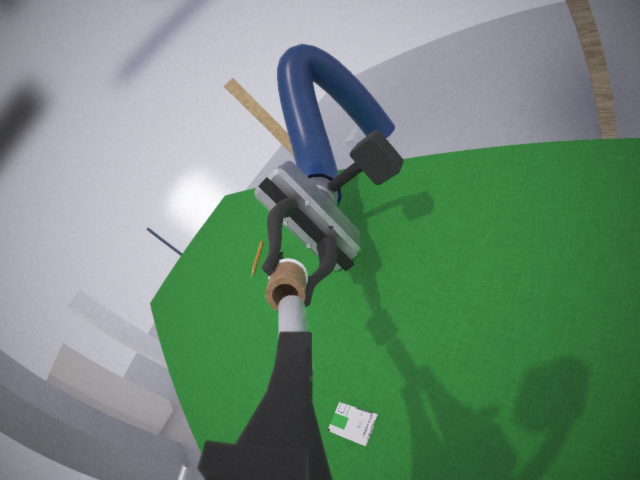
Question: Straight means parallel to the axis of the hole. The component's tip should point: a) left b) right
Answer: b
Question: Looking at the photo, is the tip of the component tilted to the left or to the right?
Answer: To the left.
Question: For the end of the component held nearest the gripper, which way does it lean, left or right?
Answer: right
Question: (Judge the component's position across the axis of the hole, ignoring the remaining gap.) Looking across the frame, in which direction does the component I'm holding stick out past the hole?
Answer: To the right.
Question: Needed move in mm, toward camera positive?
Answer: 2.1 mm
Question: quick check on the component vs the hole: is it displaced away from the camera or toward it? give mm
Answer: away from the camera, 2.1 mm
